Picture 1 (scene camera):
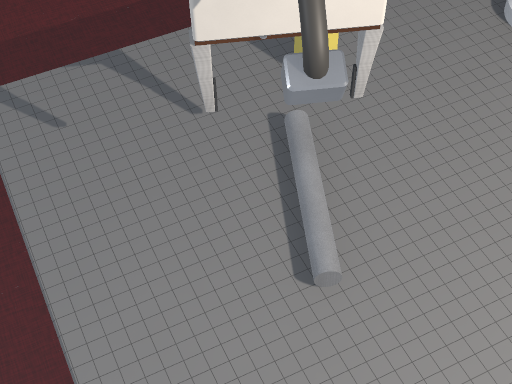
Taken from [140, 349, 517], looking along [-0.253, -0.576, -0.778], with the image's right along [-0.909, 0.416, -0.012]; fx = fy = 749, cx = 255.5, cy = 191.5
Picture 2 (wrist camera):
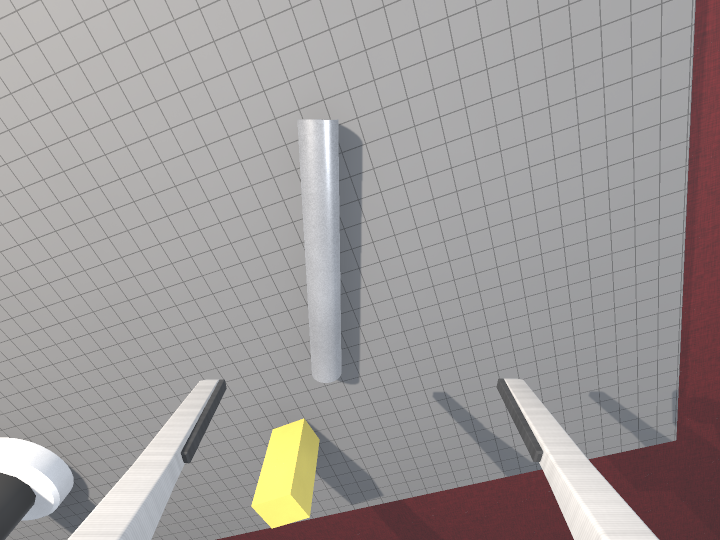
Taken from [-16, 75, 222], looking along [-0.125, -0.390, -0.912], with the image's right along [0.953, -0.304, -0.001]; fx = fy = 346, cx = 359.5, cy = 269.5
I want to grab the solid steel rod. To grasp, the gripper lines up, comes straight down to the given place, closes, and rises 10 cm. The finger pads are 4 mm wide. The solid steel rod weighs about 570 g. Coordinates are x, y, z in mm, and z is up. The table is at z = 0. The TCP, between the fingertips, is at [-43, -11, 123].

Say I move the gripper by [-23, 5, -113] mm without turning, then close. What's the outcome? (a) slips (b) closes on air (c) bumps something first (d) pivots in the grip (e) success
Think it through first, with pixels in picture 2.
Open fingertips: [251, 266] and [400, 265]
Their height above the table: 9 mm
Way in: clear.
The fingers overlap it by 13 mm from their tips.
Width at the pads: 22 mm
Once gripped, the pads press on it head-on.
Weight: about 570 g
Center of mass: [323, 266], 2 mm horizontally from the middle of where it's gripped
The pads can hold that.
Answer: e

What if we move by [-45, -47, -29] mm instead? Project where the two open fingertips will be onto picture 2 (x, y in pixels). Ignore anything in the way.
[208, 432] and [403, 431]

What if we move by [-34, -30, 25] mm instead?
[152, 518] and [437, 518]
